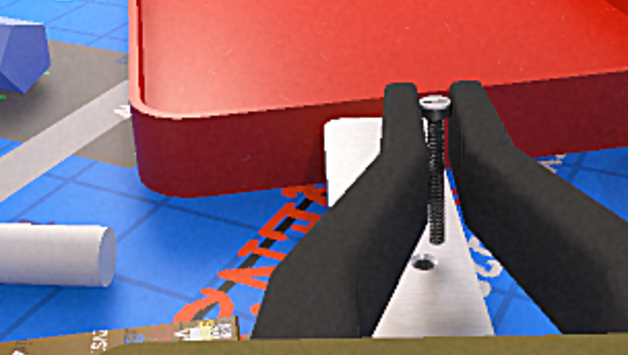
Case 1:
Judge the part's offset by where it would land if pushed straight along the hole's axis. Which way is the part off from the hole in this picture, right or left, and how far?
Right, 2 mm
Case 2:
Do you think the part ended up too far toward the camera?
No
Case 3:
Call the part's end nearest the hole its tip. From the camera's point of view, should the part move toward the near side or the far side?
Toward the near side.
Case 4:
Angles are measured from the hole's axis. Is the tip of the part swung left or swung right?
It's swung right.
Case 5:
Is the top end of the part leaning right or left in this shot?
Left.
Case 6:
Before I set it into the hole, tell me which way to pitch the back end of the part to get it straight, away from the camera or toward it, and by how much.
Toward the camera by 4°
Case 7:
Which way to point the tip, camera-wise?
Away from the camera.
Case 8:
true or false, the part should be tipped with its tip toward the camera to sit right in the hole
false
